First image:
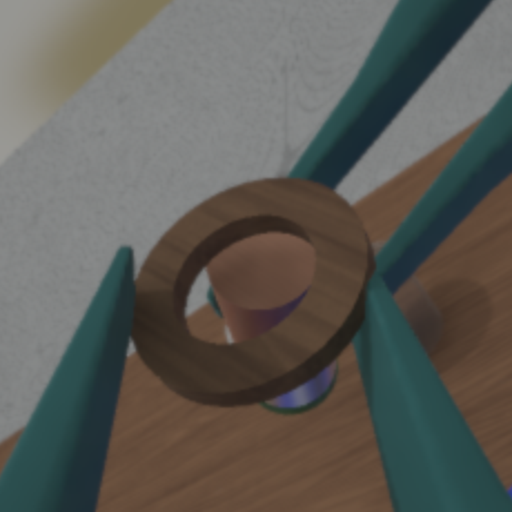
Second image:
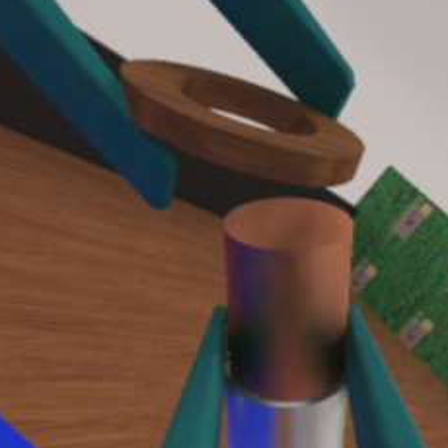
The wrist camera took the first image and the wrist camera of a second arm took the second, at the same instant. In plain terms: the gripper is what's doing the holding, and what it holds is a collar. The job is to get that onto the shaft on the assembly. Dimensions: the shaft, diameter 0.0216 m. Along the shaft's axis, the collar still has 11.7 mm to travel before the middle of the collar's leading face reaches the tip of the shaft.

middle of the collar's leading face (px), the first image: (253, 293)
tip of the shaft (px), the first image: (262, 257)
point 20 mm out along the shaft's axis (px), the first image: (247, 199)
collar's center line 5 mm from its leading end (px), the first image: (241, 276)
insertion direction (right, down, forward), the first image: [0.14, 0.47, 0.87]
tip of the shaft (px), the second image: (288, 222)
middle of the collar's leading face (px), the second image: (238, 134)
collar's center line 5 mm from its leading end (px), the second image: (246, 105)
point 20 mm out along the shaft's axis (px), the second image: (290, 99)
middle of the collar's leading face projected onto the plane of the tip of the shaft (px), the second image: (239, 199)
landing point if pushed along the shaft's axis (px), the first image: (262, 321)

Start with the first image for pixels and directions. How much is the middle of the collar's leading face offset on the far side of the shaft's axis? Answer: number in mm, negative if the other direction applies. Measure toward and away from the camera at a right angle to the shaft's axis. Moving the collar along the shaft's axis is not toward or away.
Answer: -12.8

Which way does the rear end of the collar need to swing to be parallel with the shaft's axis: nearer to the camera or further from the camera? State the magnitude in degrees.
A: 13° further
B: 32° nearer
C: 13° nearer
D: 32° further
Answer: C

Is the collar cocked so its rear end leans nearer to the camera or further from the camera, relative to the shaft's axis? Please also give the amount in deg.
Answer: further, 13°

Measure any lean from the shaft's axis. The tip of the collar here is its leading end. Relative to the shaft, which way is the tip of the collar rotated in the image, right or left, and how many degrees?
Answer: Right, 13 degrees

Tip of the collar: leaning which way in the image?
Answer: Right

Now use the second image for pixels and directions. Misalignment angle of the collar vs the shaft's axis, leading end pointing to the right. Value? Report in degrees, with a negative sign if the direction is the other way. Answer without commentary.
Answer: -18
